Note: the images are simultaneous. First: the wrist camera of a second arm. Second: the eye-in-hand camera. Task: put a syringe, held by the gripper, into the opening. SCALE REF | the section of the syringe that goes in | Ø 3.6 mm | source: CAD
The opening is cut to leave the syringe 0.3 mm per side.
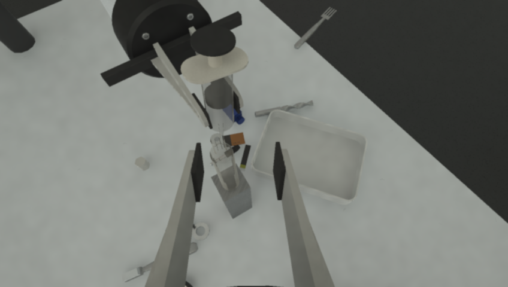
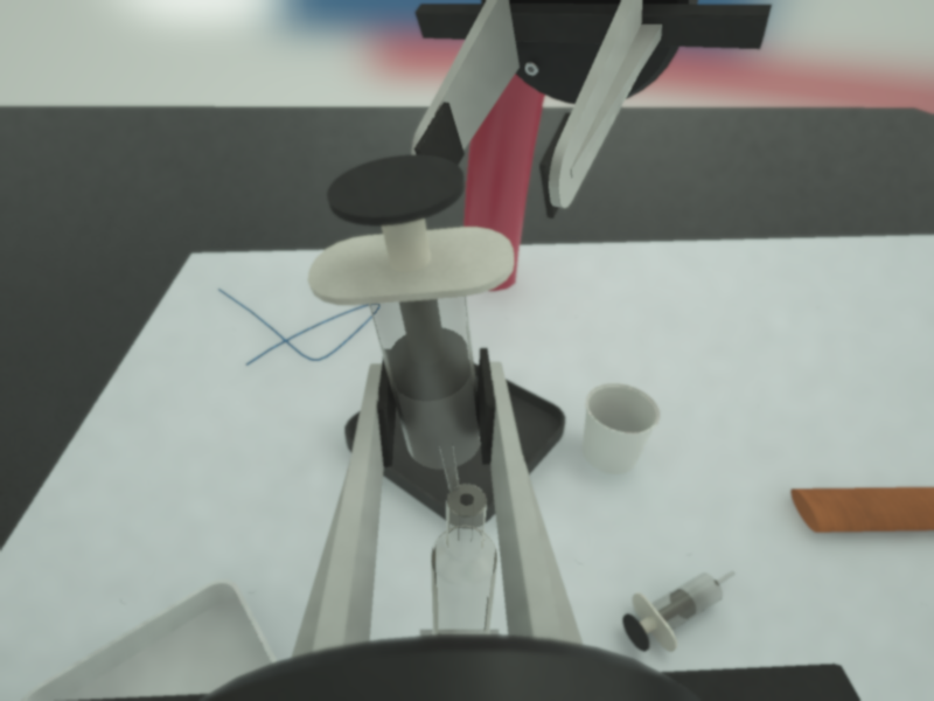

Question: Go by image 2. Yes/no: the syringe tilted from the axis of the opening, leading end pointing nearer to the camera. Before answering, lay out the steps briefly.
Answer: If it were straight, the syringe would be seen about 38° from end-on
It's seen about 34° from end-on
Its back end leans 38 - 34 = 4° nearer to the camera, so its leading end points further from the camera
Final answer: No

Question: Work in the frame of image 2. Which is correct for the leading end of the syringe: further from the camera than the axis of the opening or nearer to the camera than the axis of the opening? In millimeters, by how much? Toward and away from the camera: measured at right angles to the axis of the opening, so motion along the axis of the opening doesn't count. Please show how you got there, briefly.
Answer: Image 2: leading end at (454,487), opening at (466,499)
Image 1: leading end at (222,138), opening at (217,139)
Let g be the gap along the axis, d the offset away from image 2's camera, and s the offset to the right in image 2
s ≈ -3.6 mm
In image 2 it looks 3.1 mm out along the axis: 0.59 g + 0.8 d + 0.02 s = 3.1
In image 1 it looks -0.6 mm out along the axis: 0.46 g - 0.87 d - 0.16 s = -0.6
Solving: g = 2.1 mm, d = 2.4 mm
Final answer: 2.4 mm further

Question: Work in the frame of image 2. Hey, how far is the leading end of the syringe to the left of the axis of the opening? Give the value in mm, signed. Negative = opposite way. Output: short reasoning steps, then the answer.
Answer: Leading end at (454,487), opening at (466,499)
Gap along the axis ≈ 2.0 mm
Pushed straight in, it lands at (454,491)
Its miss has a component of 13.0 px to the left
Scale that way ≈ 3.59 px/mm
Offset = 13.0 / 3.59 = 3.6 mm
Final answer: 3.6

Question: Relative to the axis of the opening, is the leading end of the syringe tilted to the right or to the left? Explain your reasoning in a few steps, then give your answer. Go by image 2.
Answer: Leading end at (454,487)
50 mm back along its center line: (428,356)
If it were straight, that would be at (456,343)
The difference has a component of 26.9 px to the left
At about 4.6 px/mm, that's 26.9 / 4.6 = 5.8 mm
Its back end leans asin(5.8 / 50) = 7° that way, so its leading end points to the right
Final answer: Right
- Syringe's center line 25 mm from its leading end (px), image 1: (220,118)
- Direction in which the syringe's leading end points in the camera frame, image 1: [-0.05, 0.54, 0.84]
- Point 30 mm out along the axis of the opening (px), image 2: (470,423)
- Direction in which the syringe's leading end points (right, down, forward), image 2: [0.09, 0.73, 0.67]
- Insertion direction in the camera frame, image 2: [-0.03, 0.79, 0.61]
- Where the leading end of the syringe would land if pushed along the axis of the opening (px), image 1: (222,139)
